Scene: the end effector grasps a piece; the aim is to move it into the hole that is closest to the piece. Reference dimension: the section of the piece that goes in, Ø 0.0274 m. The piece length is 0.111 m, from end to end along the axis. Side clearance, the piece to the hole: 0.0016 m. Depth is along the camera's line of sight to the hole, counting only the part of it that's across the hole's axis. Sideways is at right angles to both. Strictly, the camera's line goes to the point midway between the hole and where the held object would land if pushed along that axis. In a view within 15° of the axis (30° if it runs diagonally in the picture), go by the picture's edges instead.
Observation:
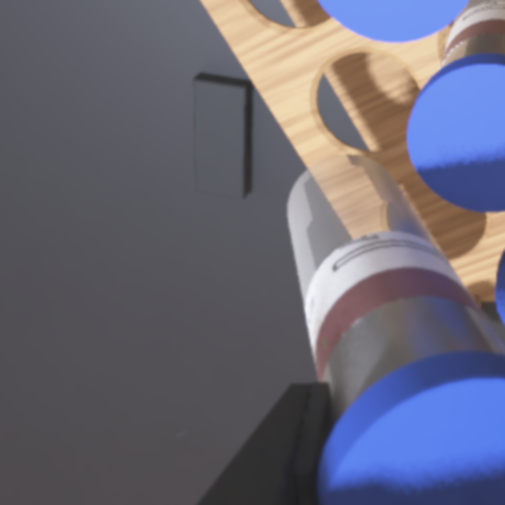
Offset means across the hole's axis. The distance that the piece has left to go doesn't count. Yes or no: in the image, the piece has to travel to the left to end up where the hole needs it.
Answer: Yes
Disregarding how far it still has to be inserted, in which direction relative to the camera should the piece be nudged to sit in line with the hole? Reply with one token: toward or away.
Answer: toward
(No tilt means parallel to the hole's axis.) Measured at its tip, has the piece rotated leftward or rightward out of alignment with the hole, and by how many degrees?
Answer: Leftward, 13.1°
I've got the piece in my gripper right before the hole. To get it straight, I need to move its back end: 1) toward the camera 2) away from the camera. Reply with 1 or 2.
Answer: 2
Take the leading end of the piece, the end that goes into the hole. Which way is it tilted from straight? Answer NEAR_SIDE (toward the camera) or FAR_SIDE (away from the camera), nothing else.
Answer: FAR_SIDE
